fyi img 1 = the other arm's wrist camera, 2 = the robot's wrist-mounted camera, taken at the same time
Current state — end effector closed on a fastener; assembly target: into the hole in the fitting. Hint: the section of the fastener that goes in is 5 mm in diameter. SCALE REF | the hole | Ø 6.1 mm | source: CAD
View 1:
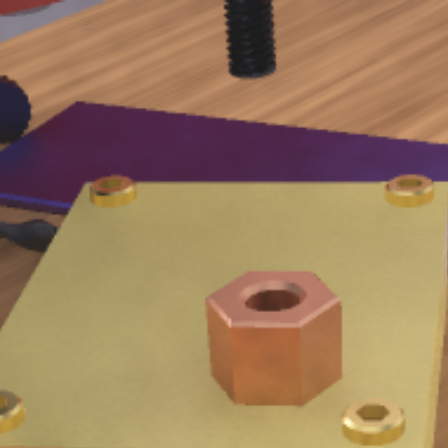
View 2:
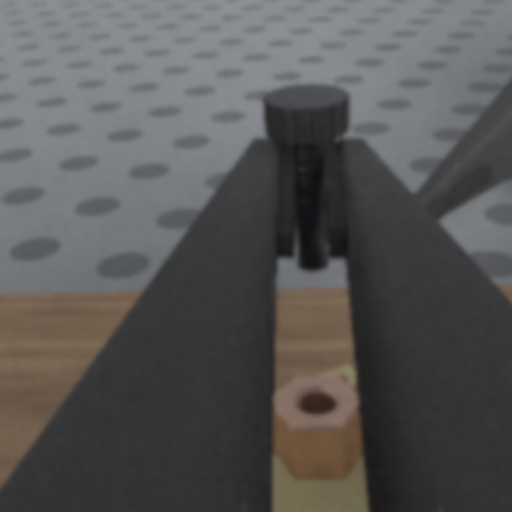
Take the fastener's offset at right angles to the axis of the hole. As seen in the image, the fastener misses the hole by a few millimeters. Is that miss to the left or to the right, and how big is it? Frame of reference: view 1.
To the left, 1 mm
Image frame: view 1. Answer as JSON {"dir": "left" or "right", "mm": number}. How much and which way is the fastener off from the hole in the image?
{"dir": "left", "mm": 1}
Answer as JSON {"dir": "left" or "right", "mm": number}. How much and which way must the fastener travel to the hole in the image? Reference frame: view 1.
{"dir": "right", "mm": 1}
